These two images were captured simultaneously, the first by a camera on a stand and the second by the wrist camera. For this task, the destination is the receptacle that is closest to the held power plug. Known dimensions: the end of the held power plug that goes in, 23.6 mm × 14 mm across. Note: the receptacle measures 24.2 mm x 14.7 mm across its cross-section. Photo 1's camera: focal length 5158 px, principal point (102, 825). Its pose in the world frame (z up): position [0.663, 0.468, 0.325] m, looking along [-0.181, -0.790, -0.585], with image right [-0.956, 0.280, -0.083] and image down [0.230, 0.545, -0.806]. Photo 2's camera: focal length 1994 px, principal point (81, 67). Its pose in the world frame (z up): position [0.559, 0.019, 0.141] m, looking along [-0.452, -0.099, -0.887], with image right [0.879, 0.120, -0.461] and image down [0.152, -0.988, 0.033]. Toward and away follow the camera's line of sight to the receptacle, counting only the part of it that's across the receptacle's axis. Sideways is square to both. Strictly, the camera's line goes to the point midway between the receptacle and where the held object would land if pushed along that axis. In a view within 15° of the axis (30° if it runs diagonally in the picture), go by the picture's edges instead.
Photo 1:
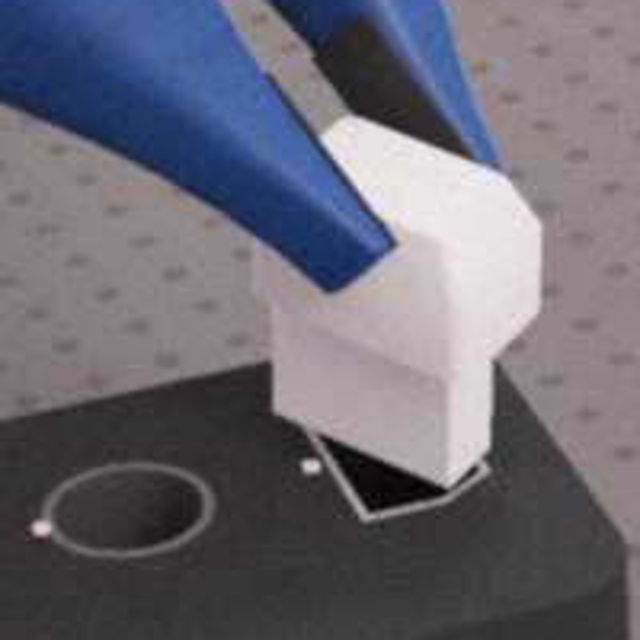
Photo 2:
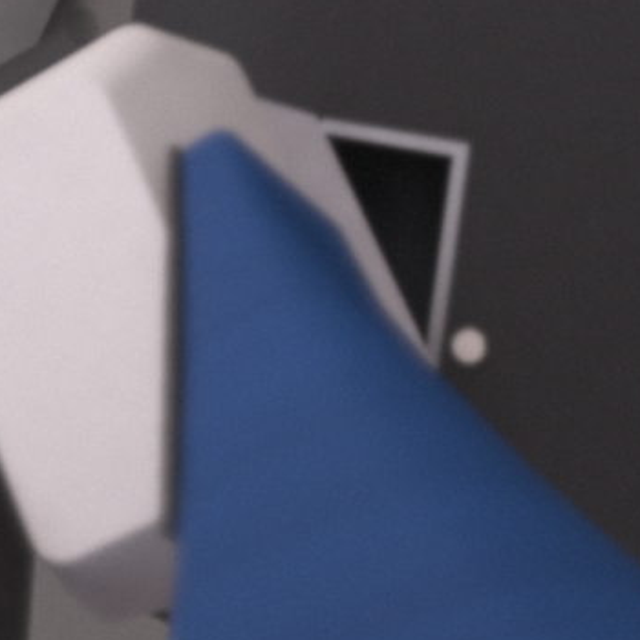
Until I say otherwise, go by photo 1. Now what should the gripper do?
Tilt the held power plug's back end 3° to the left and 9° further from the camera, pivoting on its leading end. Turn it 37° clockwise, as seen from its back end. Then guide it straight in.
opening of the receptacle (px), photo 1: (395, 448)
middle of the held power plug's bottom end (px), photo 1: (394, 417)
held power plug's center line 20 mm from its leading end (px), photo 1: (395, 278)
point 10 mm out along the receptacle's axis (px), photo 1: (391, 372)
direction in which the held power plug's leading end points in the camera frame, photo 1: [0.03, 0.71, 0.70]
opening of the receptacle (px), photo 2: (324, 313)
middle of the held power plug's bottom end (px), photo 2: (300, 324)
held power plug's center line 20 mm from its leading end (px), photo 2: (179, 320)
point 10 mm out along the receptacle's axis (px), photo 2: (268, 335)
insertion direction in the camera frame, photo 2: [0.46, -0.03, 0.89]
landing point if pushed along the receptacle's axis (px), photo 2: (321, 315)
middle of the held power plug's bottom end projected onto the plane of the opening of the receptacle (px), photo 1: (396, 447)
